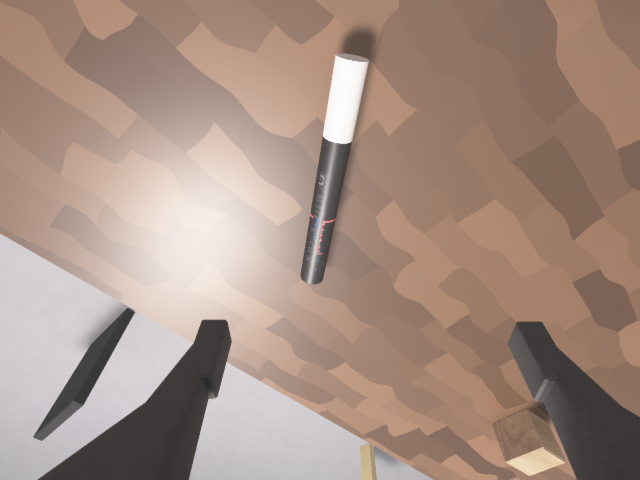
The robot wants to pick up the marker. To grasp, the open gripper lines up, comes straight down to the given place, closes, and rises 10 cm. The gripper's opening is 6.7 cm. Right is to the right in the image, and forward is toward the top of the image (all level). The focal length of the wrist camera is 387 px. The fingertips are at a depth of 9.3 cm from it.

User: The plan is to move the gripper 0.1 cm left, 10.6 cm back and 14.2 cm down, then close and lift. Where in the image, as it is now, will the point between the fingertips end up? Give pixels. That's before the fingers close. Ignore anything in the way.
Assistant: (338, 276)

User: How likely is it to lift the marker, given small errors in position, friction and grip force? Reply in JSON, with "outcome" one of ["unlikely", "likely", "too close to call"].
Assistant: {"outcome": "too close to call"}
